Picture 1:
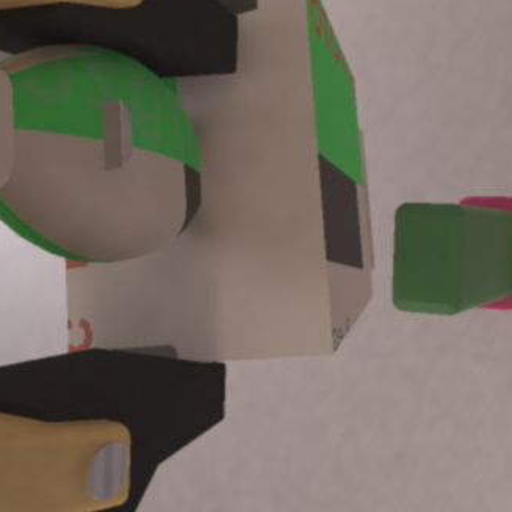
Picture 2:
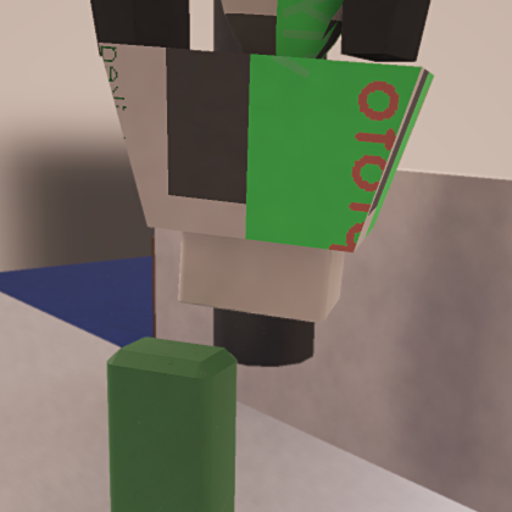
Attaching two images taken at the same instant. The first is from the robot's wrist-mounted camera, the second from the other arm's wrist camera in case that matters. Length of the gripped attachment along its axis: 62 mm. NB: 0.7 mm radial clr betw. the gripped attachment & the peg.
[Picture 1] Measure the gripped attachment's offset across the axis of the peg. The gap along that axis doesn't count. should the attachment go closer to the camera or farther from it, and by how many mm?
closer to the camera, 15.4 mm
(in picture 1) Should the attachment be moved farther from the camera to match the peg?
No
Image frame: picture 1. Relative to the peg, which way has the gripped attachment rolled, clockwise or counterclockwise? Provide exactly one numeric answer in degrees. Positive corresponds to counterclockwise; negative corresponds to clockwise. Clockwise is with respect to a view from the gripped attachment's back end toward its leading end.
9
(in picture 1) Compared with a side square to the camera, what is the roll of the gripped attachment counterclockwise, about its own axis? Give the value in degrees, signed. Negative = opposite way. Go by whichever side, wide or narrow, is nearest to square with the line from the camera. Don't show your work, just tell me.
19
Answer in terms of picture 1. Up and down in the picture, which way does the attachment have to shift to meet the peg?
Down
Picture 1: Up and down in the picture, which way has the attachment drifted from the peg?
Up
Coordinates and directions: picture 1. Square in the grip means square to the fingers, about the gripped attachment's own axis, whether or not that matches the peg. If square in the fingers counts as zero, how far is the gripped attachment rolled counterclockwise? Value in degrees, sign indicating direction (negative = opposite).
9
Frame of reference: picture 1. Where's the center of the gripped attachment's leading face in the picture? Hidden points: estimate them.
[319, 206]
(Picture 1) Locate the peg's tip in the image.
[424, 258]
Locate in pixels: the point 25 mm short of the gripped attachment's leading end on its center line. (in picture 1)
[232, 186]
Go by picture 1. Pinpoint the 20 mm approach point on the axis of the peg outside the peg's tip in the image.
[374, 263]
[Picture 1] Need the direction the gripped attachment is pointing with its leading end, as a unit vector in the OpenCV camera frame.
[0.43, 0.08, 0.90]
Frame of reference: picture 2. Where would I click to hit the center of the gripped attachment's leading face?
[261, 300]
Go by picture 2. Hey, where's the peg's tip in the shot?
[172, 348]
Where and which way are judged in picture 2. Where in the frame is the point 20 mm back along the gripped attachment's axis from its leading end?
[272, 171]
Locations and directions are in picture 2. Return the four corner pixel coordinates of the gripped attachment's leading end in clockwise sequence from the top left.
[175, 302], [208, 280], [340, 298], [323, 324]
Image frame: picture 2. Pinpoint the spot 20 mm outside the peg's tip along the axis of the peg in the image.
[171, 210]
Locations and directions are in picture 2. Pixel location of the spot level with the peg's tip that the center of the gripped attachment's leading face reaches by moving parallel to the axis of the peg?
[260, 330]
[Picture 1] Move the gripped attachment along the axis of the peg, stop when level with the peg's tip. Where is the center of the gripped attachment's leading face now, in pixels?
[332, 207]
